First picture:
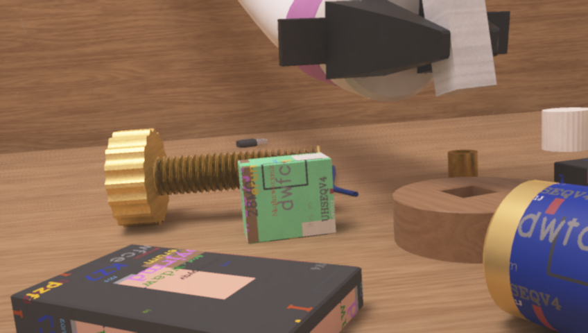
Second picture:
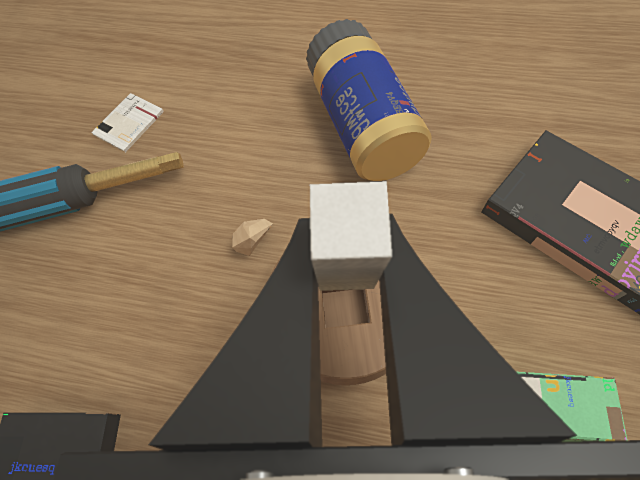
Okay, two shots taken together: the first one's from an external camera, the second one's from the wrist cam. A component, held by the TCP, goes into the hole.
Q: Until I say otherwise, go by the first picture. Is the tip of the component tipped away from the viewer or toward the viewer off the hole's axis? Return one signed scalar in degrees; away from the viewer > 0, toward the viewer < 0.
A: -8.4
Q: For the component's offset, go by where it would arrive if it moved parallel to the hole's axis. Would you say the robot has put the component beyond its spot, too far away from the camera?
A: No
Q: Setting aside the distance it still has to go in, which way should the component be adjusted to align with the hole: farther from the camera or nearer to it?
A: Farther
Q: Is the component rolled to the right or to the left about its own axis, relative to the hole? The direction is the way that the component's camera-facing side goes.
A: left
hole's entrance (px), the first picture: (468, 190)
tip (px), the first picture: (465, 91)
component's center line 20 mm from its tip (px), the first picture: (458, 39)
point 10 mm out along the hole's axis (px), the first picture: (467, 166)
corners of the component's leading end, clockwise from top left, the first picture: (436, 96), (457, 89), (496, 84), (472, 92)
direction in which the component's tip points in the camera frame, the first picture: [0.14, 0.99, 0.00]
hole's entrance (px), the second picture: (344, 303)
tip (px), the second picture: (345, 263)
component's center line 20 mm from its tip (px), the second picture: (347, 248)
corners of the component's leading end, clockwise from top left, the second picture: (318, 238), (370, 236), (373, 289), (319, 290)
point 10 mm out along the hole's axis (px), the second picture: (344, 295)
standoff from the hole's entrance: 40 mm
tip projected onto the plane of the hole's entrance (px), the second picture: (346, 301)
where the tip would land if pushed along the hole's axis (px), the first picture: (467, 191)
